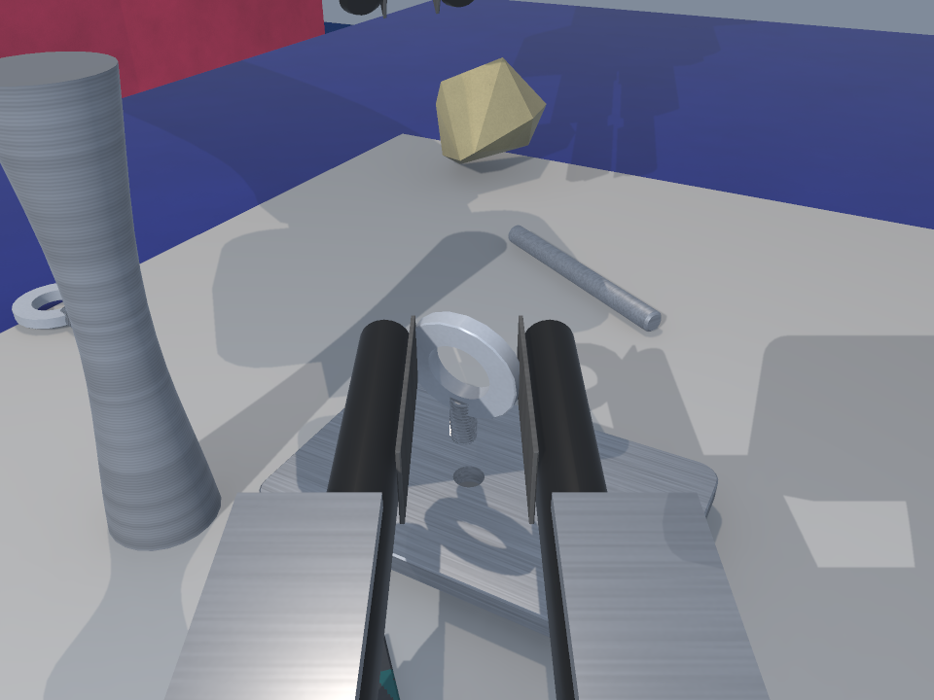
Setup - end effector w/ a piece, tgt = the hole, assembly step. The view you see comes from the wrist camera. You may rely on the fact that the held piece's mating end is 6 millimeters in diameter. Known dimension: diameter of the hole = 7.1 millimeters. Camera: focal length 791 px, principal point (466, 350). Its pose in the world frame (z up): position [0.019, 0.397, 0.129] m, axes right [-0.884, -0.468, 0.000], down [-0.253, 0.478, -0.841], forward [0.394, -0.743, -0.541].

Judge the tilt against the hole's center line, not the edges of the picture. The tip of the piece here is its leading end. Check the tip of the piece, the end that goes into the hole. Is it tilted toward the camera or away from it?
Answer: Away from it
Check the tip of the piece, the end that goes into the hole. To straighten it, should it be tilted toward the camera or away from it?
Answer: Toward the camera
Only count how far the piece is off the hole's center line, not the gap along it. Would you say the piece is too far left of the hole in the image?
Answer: Yes
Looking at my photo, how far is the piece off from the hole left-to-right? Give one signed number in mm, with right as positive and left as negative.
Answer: -1 mm
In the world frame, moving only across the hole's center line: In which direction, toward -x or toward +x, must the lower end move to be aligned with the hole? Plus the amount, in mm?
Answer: -x, 1 mm
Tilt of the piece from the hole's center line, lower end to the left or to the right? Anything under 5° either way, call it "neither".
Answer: neither
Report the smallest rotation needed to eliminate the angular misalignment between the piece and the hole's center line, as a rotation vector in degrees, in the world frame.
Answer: [11, 6, 0]
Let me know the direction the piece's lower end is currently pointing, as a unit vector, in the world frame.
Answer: [0.10, -0.20, -0.98]
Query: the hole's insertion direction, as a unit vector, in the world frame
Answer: [0.00, 0.00, -1.00]
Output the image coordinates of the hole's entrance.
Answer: (468, 476)
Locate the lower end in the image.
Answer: (463, 434)
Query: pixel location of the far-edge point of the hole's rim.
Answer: (468, 466)
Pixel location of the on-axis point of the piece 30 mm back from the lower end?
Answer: (462, 336)
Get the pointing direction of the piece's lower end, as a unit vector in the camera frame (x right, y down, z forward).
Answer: [0.00, 0.70, 0.71]
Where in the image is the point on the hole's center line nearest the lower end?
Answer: (468, 436)
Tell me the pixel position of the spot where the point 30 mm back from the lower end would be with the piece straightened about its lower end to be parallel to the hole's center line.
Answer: (463, 315)
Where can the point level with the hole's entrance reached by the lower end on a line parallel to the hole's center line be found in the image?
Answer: (463, 475)
